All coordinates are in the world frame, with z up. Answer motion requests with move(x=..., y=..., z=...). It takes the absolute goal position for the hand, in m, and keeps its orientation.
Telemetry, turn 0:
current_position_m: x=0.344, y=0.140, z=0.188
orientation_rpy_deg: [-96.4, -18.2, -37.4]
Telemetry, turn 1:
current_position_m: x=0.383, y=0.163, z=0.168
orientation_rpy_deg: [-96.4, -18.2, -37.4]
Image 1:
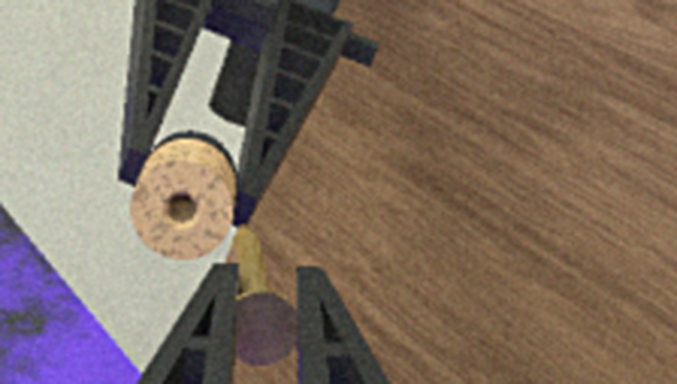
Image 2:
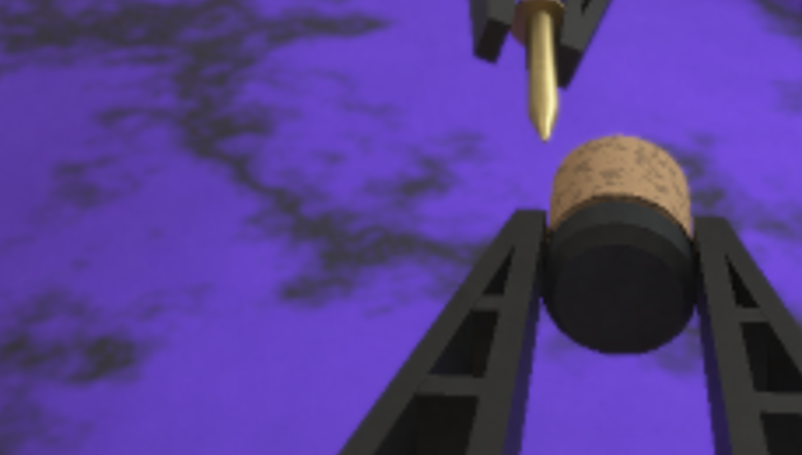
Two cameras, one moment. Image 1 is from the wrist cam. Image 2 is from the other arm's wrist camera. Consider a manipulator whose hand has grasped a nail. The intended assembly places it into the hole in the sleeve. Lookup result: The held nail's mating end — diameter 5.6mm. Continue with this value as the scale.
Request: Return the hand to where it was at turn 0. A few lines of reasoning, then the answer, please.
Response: Now at x=0.383, y=0.163, z=0.168
Move by x=-0.039, y=-0.023, z=0.020
x: 0.383 - 0.039 = 0.344
y: 0.163 - 0.023 = 0.140
z: 0.168 + 0.020 = 0.188
Answer: move(x=0.344, y=0.140, z=0.188)
